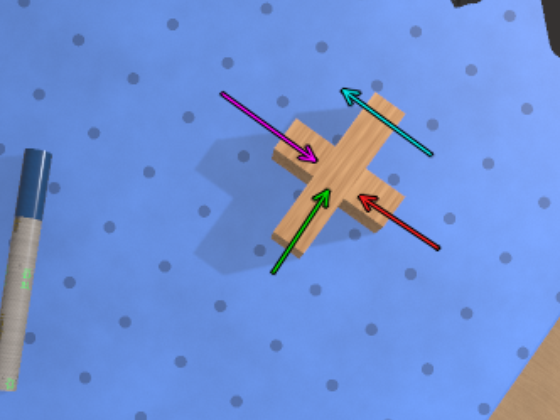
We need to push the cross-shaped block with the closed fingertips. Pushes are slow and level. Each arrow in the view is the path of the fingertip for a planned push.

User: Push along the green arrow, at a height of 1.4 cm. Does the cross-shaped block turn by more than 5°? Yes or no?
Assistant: No

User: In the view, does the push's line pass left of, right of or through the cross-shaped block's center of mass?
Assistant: Through it

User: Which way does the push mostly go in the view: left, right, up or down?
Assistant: up

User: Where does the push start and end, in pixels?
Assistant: From (273, 272) to (327, 191)
